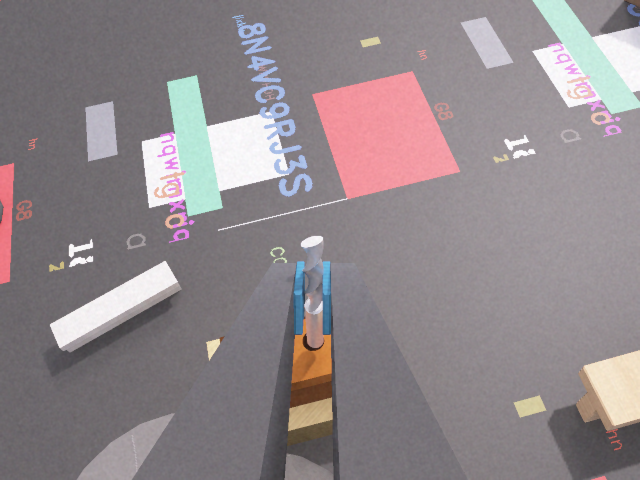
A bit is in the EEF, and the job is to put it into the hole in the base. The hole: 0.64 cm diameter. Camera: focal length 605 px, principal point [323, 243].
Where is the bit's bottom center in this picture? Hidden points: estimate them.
[315, 340]
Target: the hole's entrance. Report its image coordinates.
[313, 340]
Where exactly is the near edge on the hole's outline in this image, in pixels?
[315, 350]
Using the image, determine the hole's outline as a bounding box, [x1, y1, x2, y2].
[302, 330, 324, 351]
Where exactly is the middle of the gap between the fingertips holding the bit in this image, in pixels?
[313, 280]
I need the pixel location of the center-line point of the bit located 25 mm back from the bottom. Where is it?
[314, 306]
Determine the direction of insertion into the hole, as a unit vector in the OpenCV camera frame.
[0.07, 0.52, 0.85]
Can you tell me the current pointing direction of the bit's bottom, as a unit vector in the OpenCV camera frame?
[0.00, 0.47, 0.88]
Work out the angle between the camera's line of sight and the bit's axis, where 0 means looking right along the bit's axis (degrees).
19
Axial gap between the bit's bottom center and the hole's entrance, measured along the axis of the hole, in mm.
5 mm
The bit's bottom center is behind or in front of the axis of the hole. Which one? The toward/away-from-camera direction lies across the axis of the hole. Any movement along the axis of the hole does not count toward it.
in front
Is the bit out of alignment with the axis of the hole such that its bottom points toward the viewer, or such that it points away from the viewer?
away
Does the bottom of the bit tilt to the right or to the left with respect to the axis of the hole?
left
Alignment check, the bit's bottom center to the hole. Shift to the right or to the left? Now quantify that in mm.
1 mm left
